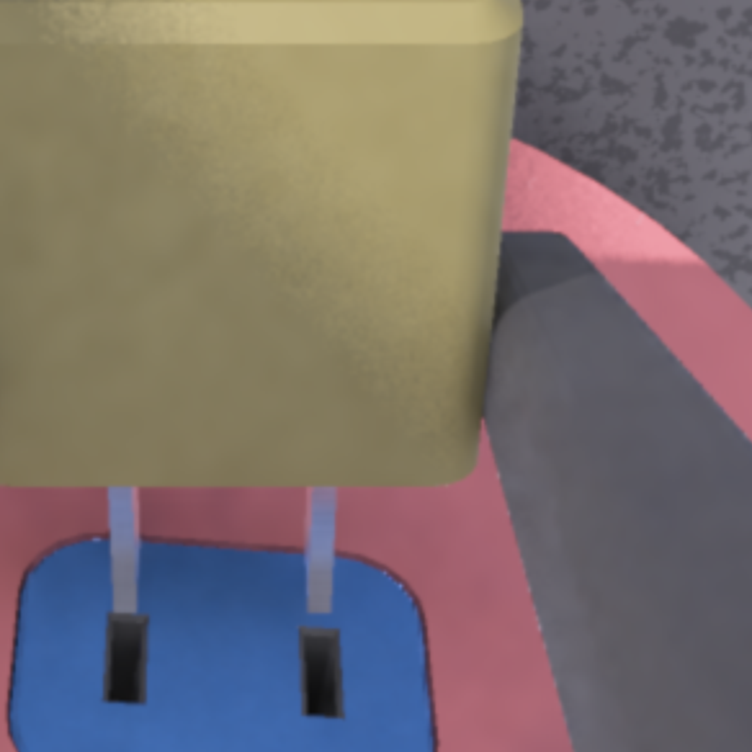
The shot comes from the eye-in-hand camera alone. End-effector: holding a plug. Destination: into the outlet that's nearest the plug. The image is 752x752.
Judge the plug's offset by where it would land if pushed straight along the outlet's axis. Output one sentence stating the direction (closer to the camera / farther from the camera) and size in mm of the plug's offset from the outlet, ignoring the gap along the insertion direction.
The plug is 6.3 mm farther from the camera.

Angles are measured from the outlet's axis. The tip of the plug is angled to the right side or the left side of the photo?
It is angled to the right side.

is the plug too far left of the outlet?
yes

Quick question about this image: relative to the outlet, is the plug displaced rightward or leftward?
It's displaced leftward.
